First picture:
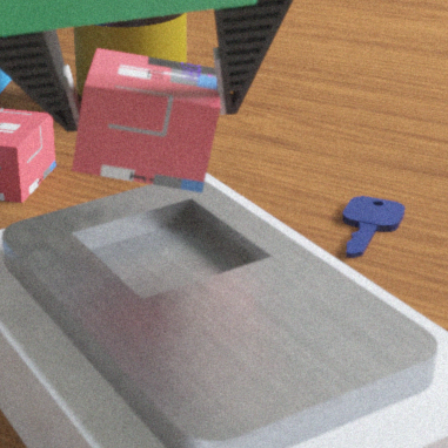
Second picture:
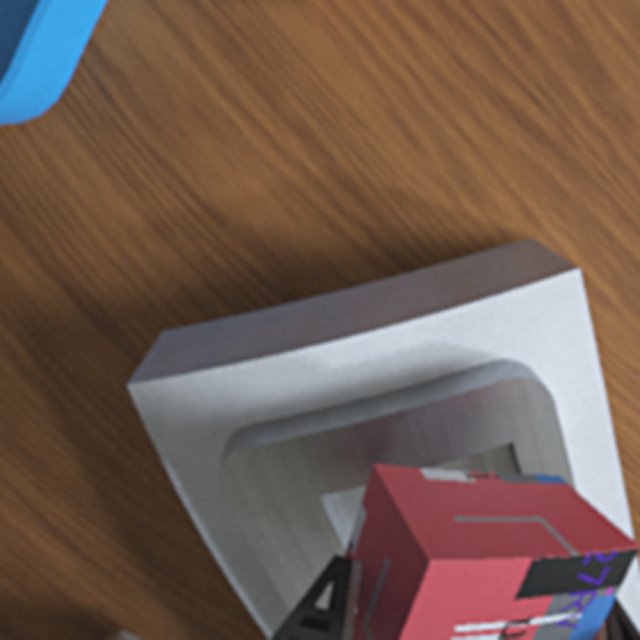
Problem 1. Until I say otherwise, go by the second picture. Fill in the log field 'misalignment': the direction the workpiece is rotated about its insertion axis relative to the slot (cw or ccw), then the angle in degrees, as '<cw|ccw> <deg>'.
cw 33
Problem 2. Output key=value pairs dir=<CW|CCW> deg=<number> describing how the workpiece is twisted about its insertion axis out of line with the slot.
dir=CW deg=33
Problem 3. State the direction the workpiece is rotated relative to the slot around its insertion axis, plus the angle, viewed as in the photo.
clockwise, 33°
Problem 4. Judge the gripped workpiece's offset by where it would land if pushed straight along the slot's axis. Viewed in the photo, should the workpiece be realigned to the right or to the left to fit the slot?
Right
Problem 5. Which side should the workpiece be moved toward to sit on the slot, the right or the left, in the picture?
right
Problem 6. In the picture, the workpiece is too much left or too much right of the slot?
Too much left
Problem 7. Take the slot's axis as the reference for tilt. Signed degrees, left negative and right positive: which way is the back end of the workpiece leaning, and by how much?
+11°
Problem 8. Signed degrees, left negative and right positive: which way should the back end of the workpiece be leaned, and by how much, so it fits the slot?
-11°
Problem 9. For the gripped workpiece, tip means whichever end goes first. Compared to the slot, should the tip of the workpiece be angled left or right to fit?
Right.
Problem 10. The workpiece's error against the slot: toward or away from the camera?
Toward
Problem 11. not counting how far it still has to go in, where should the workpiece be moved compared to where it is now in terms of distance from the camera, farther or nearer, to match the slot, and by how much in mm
farther, 16 mm
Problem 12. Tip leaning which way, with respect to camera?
Toward the camera.
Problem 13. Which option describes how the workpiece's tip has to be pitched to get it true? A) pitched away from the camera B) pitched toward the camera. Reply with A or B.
A
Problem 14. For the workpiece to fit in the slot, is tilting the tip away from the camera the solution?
Yes
